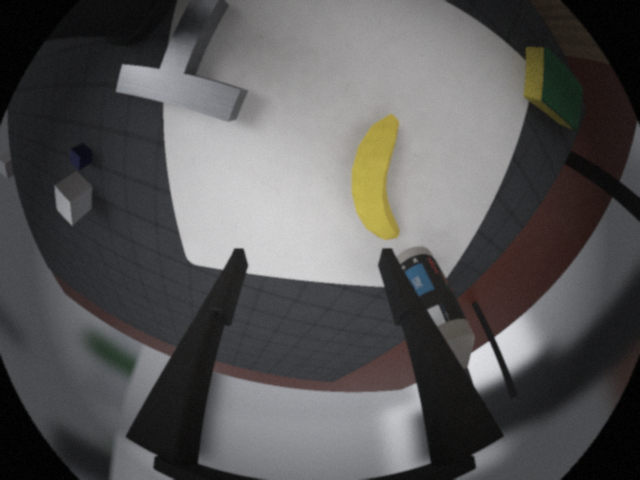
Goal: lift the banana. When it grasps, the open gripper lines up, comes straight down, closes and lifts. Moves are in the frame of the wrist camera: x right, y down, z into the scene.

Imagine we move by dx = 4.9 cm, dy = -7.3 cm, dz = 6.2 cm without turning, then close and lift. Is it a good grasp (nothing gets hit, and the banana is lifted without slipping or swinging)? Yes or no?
Yes

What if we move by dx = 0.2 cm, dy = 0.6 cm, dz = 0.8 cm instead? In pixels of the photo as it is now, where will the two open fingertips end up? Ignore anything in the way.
(254, 266) and (378, 266)

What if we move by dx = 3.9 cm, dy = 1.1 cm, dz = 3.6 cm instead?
(316, 269) and (413, 266)

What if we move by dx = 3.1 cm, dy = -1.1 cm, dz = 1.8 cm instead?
(303, 238) and (414, 238)

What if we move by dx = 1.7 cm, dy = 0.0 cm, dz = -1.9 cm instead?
(266, 260) and (420, 259)

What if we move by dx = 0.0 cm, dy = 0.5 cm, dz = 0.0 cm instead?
(246, 266) and (379, 266)

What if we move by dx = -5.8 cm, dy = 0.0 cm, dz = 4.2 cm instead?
(200, 251) and (288, 252)

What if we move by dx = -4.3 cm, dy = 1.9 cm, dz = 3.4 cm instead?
(212, 276) and (307, 279)

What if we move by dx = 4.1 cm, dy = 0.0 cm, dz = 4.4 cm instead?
(319, 252) and (412, 251)
